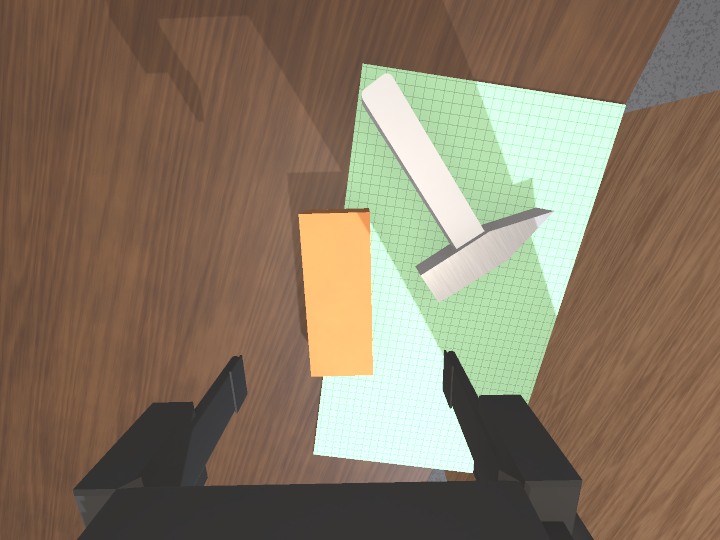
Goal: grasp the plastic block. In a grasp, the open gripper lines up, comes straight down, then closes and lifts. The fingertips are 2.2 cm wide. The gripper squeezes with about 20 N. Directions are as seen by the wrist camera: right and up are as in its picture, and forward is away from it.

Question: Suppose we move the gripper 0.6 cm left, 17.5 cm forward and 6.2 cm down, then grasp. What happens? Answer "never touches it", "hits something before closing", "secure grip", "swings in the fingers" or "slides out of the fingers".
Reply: never touches it

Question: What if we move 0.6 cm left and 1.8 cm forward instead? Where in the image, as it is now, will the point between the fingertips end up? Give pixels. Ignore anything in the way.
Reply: [333, 361]

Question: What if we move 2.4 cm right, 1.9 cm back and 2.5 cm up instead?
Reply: [397, 327]
